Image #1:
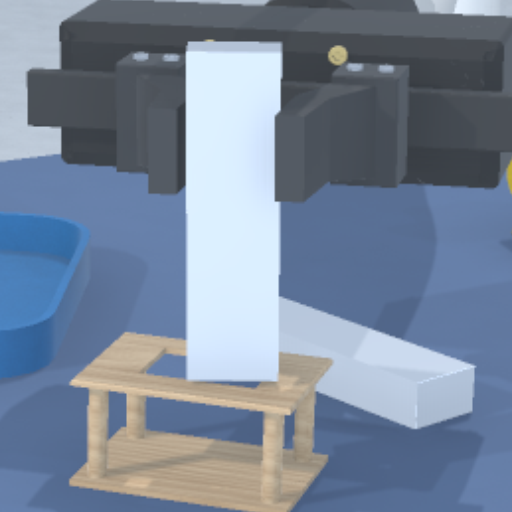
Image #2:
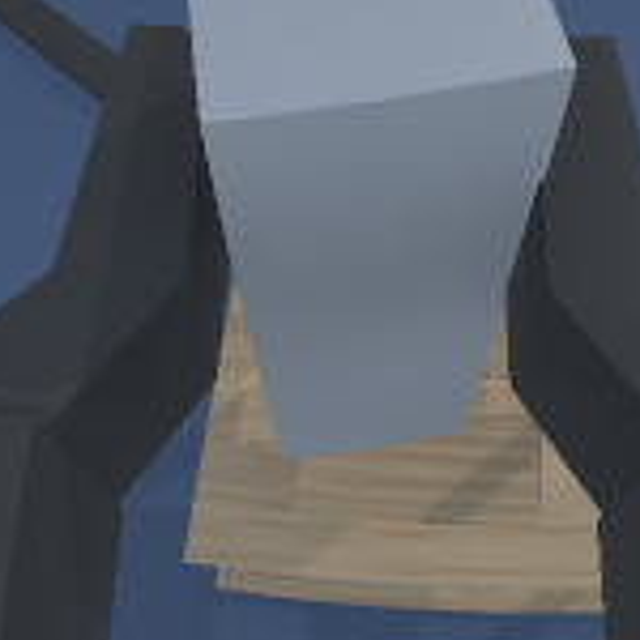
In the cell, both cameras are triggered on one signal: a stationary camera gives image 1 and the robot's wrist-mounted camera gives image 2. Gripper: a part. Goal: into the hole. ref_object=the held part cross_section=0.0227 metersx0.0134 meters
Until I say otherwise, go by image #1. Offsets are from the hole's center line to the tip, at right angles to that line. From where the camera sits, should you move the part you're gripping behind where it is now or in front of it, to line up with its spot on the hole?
Behind

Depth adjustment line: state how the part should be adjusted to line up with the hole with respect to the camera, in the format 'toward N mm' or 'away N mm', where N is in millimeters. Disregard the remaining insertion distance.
away 7 mm

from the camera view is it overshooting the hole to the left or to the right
to the right

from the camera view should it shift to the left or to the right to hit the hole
to the left

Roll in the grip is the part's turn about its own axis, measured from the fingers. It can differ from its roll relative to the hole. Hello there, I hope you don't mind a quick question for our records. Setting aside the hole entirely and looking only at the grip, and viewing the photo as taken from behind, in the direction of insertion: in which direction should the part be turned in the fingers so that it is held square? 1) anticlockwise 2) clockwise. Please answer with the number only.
2

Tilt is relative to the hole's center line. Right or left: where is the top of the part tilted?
left

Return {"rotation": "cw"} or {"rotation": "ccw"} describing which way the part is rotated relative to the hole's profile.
{"rotation": "ccw"}

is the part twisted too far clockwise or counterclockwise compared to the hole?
counterclockwise
